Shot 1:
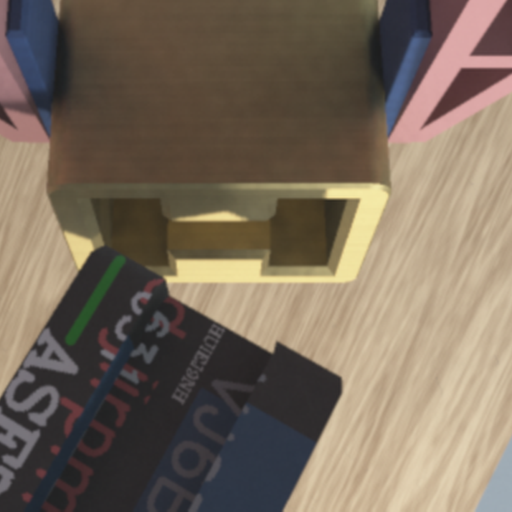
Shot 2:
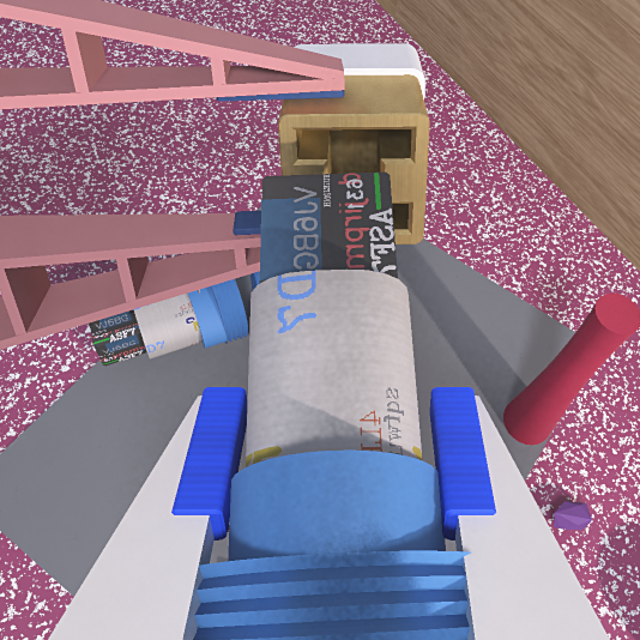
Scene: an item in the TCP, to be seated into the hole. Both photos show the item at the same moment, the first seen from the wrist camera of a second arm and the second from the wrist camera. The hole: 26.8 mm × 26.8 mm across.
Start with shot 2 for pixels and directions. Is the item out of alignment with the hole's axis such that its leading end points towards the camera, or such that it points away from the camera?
Towards
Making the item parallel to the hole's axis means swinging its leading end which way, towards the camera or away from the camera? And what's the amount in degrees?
Away, 29 degrees
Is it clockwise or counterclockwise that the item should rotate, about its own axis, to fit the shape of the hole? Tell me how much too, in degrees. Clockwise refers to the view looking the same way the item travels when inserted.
0 degrees
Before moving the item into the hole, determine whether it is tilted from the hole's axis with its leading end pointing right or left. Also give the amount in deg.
Left, 3 degrees
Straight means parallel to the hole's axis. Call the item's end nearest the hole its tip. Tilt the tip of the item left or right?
Right
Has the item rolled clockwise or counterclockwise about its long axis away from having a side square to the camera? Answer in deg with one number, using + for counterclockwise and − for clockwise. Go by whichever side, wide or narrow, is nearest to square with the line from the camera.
1
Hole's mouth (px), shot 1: (218, 241)
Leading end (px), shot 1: (222, 336)
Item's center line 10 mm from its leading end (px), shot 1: (172, 424)
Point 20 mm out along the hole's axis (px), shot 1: (218, 425)
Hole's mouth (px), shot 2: (354, 183)
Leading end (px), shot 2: (328, 206)
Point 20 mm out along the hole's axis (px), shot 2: (354, 225)
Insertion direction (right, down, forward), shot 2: [-0.01, -0.55, 0.83]
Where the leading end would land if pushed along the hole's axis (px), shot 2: (329, 182)
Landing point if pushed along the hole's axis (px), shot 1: (221, 224)
